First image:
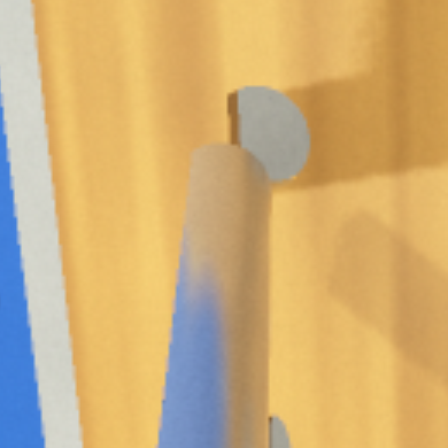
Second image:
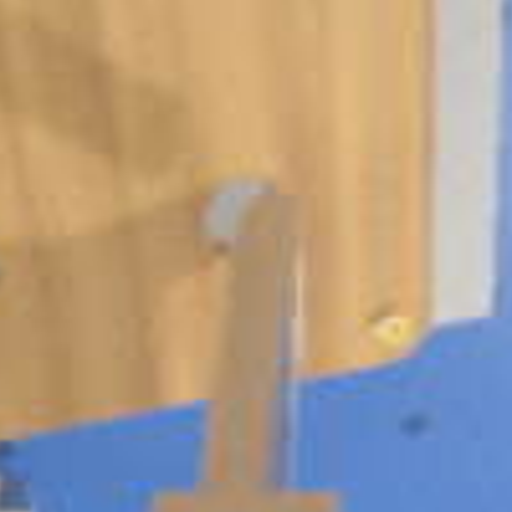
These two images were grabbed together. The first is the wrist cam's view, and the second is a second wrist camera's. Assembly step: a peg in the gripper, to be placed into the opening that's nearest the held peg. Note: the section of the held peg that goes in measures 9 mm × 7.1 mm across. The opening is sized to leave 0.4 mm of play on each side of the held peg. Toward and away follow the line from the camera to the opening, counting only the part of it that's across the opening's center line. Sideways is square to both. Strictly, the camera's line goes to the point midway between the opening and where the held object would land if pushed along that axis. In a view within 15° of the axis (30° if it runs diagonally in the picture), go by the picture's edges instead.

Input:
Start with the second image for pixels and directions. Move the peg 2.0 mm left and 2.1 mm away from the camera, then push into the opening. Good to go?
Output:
Not yet. Swing the peg's tail end 11.9° right and 12.3° away from the camera, pivoting on its tip. Twist it 3.6° counterclockwise, as seen from its tail end. Then make that move, and guide it straight in.
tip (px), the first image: [221, 190]
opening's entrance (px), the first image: [259, 138]
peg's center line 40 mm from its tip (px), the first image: [205, 413]
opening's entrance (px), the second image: [249, 219]
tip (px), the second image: [276, 233]
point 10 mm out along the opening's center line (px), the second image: [271, 263]
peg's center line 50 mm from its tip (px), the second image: [257, 487]
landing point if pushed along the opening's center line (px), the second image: [257, 195]
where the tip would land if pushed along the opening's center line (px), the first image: [249, 165]
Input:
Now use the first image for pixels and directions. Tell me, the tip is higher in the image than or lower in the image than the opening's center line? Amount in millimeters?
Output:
lower, 2.7 mm
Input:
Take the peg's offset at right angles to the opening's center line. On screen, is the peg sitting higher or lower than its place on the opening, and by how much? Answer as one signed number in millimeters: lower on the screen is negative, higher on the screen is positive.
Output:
-2.7 mm
